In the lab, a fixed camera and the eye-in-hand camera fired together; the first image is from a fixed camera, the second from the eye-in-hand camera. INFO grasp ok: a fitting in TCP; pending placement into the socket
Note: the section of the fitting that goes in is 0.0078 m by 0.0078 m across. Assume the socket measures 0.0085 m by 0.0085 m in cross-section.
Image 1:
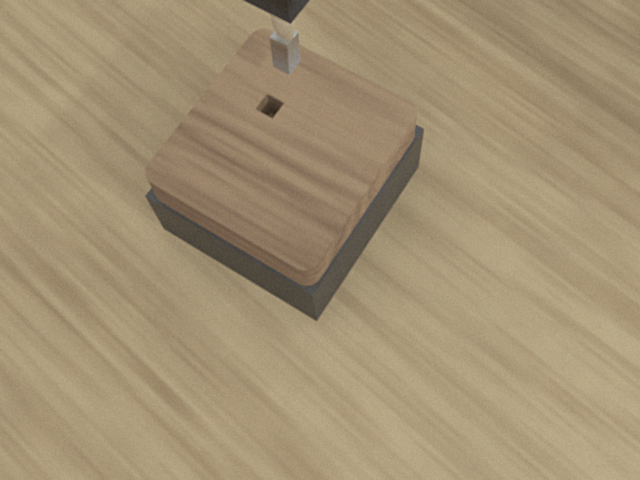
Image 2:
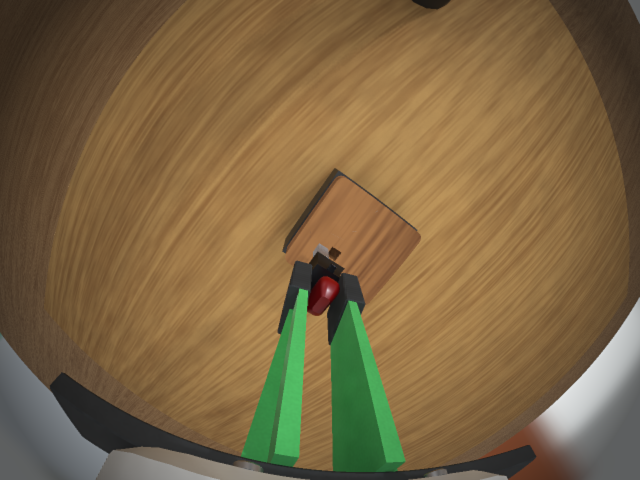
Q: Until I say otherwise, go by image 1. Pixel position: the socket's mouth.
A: (269,105)

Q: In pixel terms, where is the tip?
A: (286,64)

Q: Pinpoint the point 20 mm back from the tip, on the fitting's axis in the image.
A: (283,31)

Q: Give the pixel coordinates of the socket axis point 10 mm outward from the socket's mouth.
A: (267,91)

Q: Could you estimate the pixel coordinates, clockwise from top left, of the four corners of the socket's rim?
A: (266,93), (284,102), (272,118), (255,108)

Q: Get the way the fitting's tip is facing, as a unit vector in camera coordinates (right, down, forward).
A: [0.02, 0.42, 0.91]

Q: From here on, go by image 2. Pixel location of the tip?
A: (320,250)

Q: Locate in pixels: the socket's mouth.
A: (333,254)

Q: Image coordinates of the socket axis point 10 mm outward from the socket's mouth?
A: (334,259)

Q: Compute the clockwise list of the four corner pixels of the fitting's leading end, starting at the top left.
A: (319,242), (328,248), (322,257), (313,251)

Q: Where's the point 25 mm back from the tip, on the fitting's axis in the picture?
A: (320,263)

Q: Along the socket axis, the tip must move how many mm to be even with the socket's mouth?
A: 11.9 mm

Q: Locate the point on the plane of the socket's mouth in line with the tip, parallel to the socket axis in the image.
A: (320,244)

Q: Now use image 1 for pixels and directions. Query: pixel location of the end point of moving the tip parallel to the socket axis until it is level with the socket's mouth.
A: (289,81)

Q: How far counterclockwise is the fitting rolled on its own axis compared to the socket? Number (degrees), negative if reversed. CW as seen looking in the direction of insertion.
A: +1

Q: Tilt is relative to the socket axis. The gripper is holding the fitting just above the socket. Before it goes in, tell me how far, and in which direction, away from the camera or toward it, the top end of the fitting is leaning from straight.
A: 2 degrees, away from the camera

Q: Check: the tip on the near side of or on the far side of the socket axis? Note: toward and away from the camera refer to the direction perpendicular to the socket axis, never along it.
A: Far side

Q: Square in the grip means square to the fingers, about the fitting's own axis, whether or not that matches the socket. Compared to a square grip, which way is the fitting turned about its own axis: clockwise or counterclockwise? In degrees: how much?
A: 18° clockwise

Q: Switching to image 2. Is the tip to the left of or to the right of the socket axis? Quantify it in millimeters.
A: 9.1 mm left

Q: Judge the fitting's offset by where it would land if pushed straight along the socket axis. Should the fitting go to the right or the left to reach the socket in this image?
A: The right
